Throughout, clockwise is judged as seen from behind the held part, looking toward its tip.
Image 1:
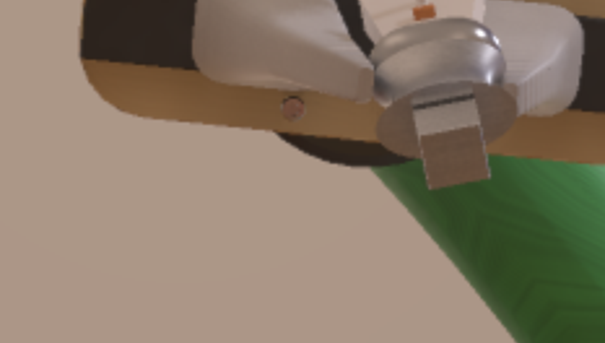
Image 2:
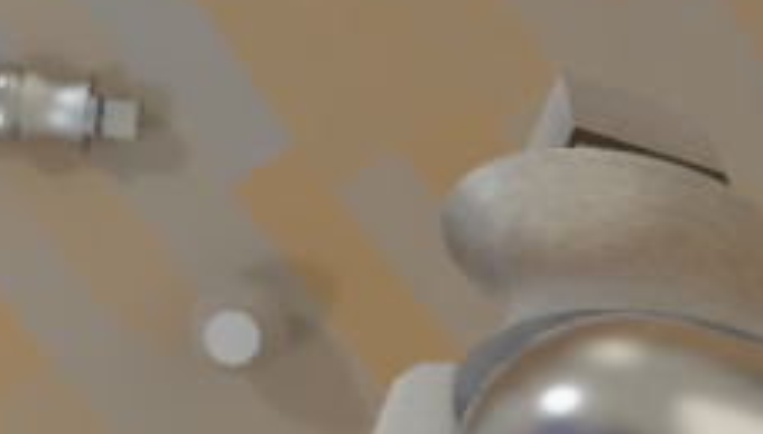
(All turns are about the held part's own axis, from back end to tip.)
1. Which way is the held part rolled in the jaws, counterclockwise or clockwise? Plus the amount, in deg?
19° clockwise

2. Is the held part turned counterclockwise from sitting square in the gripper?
no
